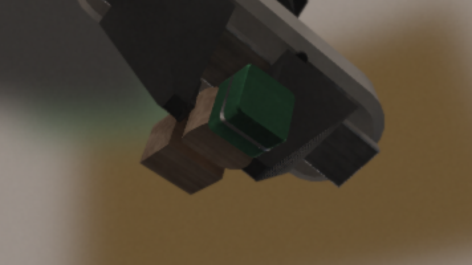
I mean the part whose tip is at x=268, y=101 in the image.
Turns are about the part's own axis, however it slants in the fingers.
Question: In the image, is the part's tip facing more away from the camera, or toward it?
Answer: Toward
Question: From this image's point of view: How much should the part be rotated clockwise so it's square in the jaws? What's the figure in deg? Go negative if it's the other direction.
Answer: 9
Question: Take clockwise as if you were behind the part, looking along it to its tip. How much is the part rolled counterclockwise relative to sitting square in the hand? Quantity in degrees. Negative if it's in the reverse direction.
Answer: -9
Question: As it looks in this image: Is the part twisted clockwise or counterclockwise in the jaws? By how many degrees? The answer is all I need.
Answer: 9 degrees counterclockwise
